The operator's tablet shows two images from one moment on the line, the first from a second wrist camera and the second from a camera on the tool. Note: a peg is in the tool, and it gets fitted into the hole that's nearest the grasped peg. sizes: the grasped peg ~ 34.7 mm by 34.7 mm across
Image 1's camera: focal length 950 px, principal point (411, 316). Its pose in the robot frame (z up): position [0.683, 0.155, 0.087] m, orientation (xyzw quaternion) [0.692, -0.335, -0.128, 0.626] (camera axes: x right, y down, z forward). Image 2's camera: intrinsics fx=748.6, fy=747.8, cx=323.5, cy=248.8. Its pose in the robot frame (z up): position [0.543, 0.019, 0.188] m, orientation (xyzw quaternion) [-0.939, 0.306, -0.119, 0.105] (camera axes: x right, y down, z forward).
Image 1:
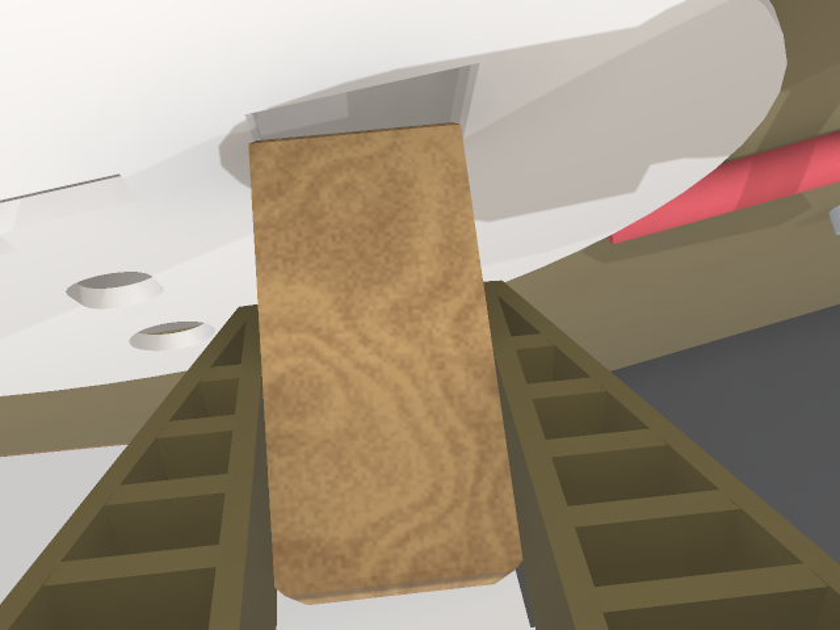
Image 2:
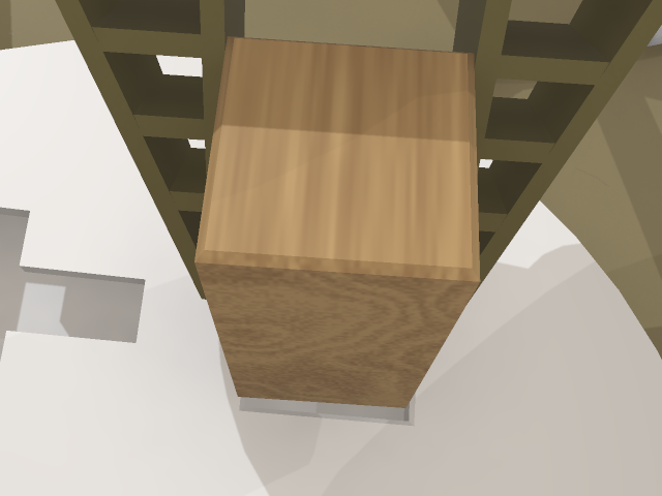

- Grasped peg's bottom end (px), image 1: (359, 177)
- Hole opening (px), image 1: (365, 134)
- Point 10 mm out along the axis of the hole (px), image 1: (378, 185)
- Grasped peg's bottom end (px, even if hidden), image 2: (326, 324)
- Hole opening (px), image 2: (334, 330)
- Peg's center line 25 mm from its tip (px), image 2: (331, 281)
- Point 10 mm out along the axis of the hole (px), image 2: (342, 323)
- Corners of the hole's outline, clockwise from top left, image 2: (260, 243), (416, 261), (410, 421), (244, 406)
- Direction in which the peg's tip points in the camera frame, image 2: [-0.03, 0.41, 0.91]
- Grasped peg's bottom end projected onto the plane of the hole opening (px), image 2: (321, 330)
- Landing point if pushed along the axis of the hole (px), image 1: (349, 138)

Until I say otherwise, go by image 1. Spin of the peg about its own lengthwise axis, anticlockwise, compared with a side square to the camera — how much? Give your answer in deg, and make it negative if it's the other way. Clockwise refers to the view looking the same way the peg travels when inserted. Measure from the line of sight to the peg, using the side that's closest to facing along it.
0

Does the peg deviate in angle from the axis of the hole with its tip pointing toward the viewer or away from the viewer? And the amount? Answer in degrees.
Away, 9°

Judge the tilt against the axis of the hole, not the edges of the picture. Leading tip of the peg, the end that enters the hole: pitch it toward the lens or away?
Toward the lens

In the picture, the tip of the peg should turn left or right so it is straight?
left

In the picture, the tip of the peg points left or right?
right

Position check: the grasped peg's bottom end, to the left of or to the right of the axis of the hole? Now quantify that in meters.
Left, 0.0030 m

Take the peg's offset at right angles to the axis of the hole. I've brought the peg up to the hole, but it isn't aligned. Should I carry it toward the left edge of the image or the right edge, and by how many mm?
The right edge, 3.0 mm
